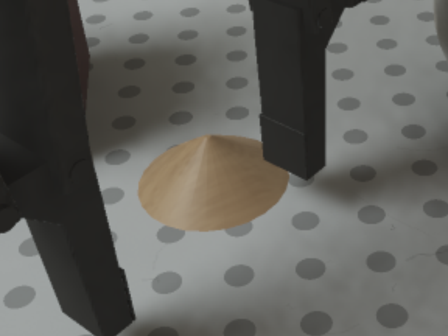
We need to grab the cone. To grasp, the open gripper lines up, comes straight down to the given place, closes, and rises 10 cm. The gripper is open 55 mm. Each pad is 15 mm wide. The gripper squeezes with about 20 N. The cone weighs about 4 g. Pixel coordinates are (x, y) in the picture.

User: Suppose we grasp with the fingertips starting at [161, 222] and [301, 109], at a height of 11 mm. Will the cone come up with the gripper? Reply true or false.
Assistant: false
